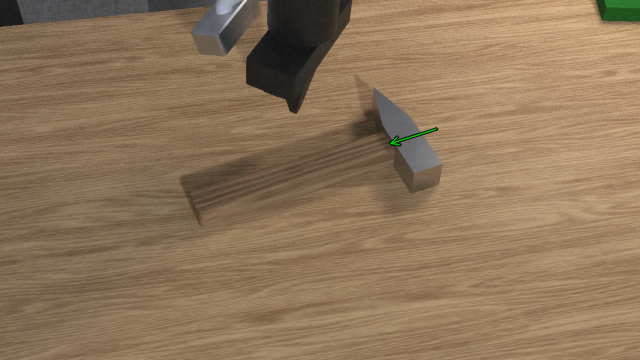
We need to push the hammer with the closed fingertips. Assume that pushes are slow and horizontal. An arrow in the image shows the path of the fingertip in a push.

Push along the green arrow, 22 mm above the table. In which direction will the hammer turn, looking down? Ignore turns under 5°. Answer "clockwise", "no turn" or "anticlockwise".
no turn
